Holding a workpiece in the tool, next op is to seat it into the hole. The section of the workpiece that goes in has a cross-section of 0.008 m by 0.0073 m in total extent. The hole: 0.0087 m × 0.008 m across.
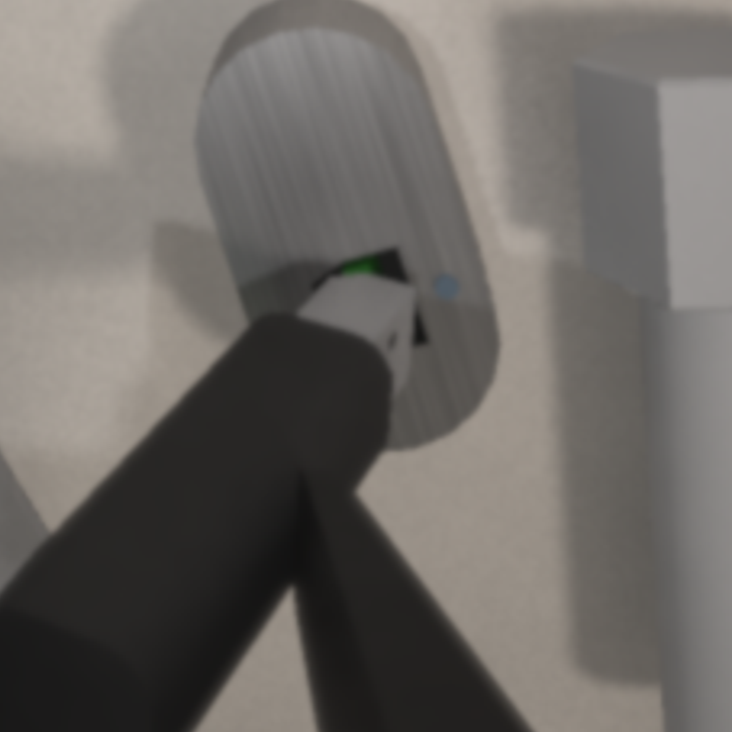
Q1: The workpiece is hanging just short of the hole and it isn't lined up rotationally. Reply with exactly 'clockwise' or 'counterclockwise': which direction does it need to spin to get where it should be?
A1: counterclockwise
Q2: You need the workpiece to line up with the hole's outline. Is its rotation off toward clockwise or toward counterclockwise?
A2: It's off toward clockwise.
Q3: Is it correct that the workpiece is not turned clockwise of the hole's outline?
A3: No
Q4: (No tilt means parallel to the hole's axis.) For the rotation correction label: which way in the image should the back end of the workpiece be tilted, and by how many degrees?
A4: Right, 20°
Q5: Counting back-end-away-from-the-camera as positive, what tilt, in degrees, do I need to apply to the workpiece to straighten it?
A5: -3 degrees
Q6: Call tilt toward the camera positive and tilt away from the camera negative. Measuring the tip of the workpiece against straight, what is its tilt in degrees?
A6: +3°
